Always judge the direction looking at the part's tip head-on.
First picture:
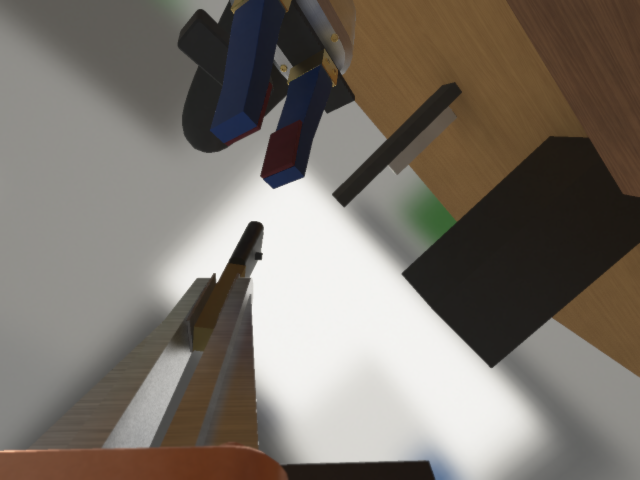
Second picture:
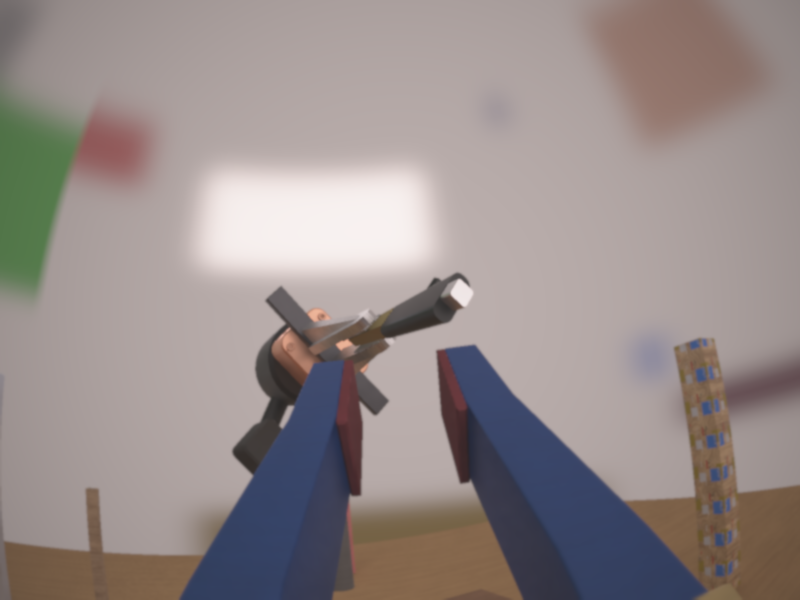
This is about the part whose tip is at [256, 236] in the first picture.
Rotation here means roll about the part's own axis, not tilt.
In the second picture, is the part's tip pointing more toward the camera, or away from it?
Toward

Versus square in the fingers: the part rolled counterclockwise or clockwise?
Counterclockwise

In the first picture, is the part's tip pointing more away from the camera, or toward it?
Away

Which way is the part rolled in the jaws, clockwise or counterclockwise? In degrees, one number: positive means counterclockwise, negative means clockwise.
8
